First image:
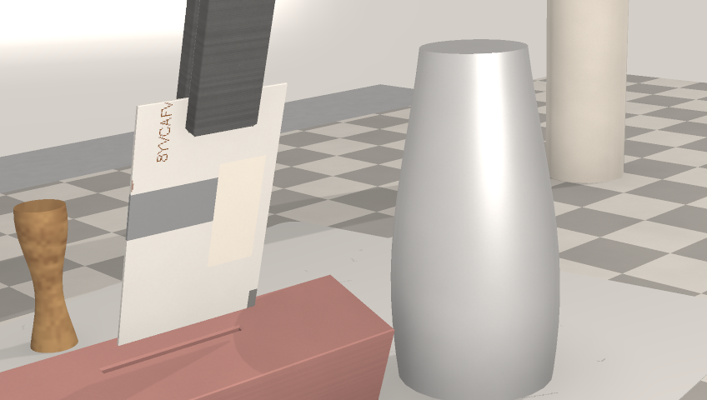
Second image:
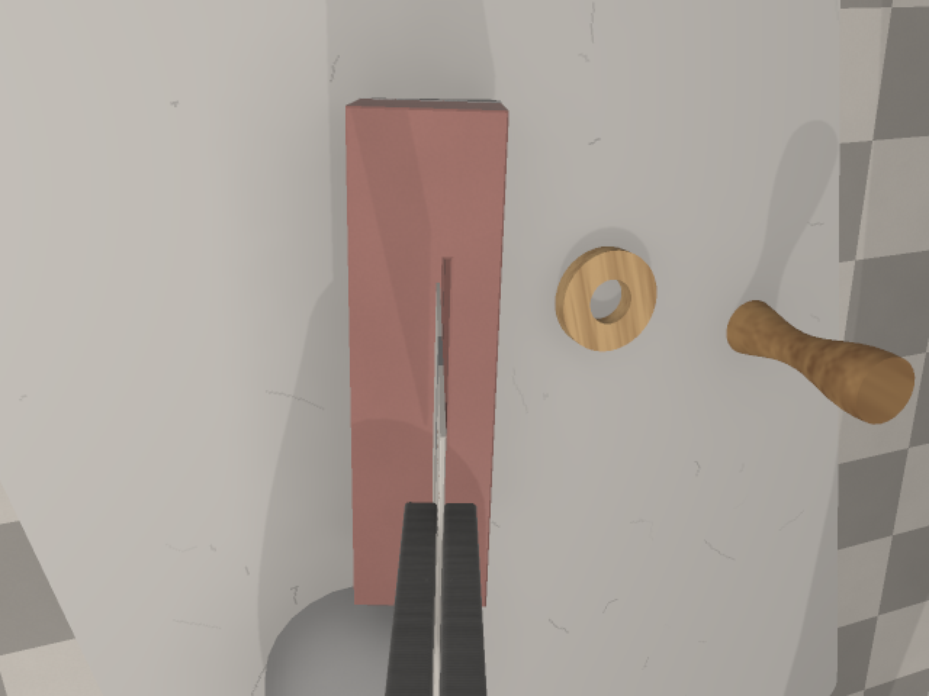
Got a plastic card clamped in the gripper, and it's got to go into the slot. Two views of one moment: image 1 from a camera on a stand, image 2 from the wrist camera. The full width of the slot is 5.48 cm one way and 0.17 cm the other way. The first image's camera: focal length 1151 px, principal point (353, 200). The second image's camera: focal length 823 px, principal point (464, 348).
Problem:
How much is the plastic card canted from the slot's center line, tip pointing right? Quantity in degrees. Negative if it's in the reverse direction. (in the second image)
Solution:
-1

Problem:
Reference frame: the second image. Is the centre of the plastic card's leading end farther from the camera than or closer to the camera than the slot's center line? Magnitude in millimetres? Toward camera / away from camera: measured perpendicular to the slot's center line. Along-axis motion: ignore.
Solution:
3 mm farther

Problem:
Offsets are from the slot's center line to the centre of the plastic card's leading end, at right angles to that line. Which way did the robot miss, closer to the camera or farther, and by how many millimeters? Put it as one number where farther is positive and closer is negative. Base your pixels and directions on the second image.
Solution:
+3 mm

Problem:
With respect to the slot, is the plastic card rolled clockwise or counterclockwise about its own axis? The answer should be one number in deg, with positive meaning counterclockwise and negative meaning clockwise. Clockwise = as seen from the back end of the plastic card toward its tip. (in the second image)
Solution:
0

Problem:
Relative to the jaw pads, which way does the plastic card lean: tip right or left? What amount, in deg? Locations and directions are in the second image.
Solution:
1° left

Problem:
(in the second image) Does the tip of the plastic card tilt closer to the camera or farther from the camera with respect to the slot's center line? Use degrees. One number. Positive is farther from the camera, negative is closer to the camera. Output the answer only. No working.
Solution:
0

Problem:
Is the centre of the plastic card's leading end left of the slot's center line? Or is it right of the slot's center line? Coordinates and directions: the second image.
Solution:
Left

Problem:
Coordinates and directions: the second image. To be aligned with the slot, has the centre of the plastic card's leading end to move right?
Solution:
Yes
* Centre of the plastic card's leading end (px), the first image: (188, 324)
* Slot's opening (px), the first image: (174, 348)
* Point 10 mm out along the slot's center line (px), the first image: (177, 324)
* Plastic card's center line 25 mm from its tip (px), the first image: (195, 262)
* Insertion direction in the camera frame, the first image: [-0.17, 0.86, 0.49]
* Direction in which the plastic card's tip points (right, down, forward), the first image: [-0.16, 0.87, 0.47]
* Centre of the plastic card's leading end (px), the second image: (435, 384)
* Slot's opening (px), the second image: (445, 359)
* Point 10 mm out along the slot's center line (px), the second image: (445, 372)
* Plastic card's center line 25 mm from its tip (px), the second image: (436, 425)
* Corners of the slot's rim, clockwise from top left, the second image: (444, 261), (451, 262), (446, 449), (440, 449)
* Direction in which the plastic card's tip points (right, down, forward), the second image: [-0.04, -0.34, 0.94]
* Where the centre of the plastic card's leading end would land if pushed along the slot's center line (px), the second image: (436, 369)
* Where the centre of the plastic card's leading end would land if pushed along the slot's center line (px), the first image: (185, 349)

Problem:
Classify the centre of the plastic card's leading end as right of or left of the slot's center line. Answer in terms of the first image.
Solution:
Right

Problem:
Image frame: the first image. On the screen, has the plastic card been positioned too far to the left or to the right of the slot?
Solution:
It has been positioned too far to the right.

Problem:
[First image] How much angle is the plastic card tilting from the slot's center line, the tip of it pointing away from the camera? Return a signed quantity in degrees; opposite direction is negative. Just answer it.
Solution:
-1
